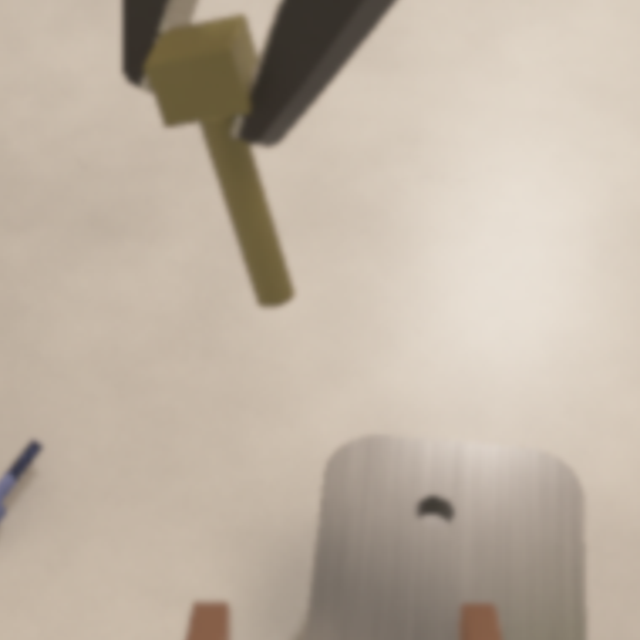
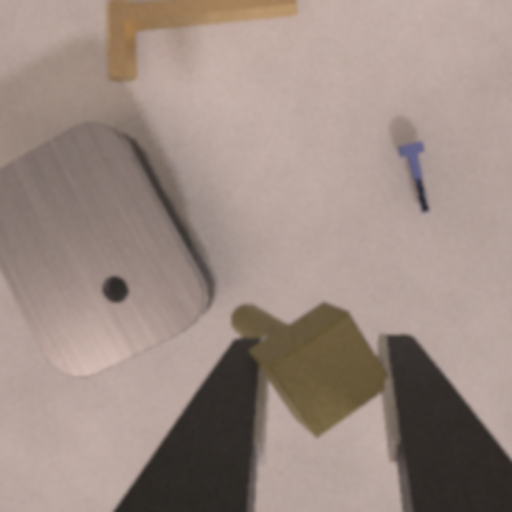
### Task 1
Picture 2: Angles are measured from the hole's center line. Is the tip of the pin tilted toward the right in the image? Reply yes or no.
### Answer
no

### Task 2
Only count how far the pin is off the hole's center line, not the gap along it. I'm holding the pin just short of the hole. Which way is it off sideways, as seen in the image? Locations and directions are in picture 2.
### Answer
Right.
